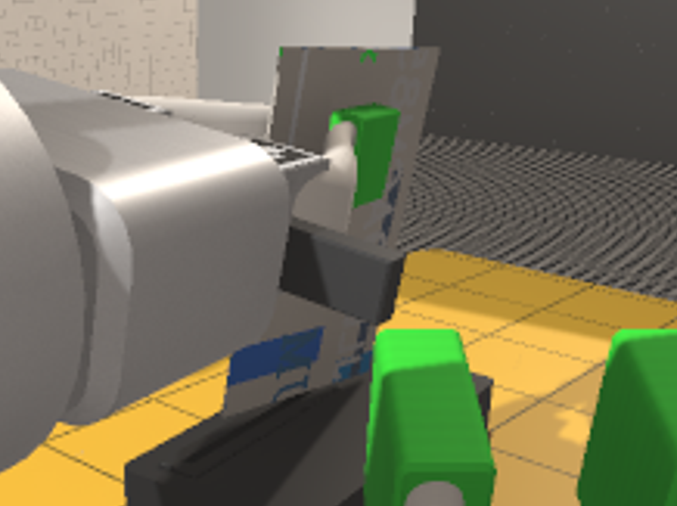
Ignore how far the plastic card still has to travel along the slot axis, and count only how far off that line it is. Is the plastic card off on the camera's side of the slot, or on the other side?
the other side
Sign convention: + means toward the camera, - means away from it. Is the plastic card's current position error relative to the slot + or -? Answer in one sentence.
The error is -.
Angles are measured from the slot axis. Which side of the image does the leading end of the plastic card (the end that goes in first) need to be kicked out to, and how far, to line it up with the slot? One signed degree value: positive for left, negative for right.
-7.2°
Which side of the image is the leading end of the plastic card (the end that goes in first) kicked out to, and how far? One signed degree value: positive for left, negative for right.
7.2°
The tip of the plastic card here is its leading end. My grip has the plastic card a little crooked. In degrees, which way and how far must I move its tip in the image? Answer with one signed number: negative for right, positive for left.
-7.2°
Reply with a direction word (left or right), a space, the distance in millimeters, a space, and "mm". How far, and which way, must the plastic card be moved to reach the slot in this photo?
left 10.3 mm
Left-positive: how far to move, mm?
10.3 mm
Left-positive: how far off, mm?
-10.3 mm
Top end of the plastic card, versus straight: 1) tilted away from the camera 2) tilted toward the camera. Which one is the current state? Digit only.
2
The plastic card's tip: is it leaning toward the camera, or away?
away
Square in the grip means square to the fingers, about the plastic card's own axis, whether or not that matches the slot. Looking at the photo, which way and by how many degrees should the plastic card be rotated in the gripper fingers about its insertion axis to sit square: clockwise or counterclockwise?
counterclockwise, 13.2°
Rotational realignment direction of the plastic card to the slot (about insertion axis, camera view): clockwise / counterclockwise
counterclockwise
